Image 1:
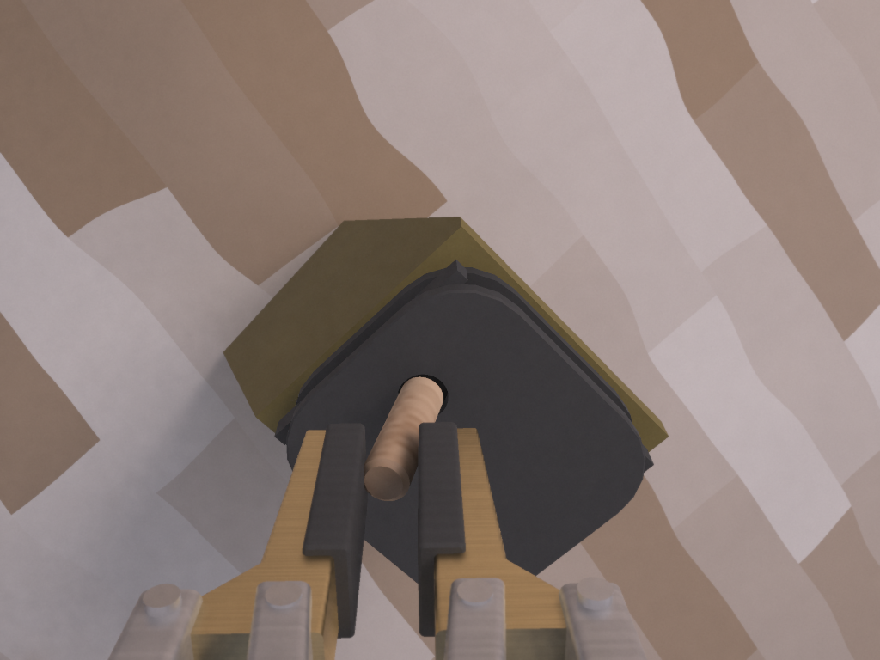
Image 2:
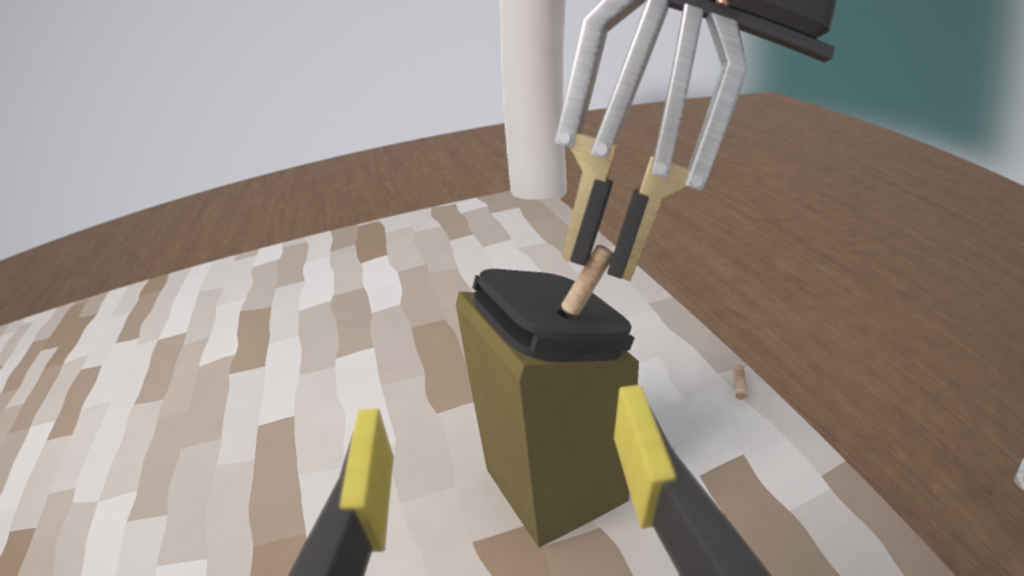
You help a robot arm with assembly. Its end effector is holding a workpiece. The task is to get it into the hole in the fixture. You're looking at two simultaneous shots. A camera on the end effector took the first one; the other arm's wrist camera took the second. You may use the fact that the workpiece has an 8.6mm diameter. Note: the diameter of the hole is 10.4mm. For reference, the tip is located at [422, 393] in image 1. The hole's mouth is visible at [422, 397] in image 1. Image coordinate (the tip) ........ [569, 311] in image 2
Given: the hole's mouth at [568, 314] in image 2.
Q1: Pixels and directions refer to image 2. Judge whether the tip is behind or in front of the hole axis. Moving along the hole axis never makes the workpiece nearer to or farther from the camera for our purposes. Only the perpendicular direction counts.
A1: in front
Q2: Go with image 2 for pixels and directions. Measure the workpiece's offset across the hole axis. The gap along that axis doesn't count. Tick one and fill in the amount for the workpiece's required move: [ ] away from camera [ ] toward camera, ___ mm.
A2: Away from camera, 2 mm
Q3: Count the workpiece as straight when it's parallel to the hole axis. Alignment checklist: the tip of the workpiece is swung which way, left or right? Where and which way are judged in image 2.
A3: left
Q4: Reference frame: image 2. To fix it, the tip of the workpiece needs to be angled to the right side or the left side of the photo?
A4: It needs to be angled to the right side.
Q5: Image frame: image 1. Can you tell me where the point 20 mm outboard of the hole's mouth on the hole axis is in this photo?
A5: [423, 447]
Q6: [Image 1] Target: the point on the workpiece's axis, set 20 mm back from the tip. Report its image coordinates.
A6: [399, 446]
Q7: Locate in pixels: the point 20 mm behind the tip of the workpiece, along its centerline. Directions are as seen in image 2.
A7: [592, 272]
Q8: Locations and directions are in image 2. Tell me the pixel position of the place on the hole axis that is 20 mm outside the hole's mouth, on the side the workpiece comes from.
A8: [582, 272]
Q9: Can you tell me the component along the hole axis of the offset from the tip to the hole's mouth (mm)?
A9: 3
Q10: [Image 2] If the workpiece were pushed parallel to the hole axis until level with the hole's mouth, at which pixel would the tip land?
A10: [567, 316]
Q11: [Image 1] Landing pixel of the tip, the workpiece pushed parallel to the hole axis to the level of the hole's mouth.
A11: [422, 388]
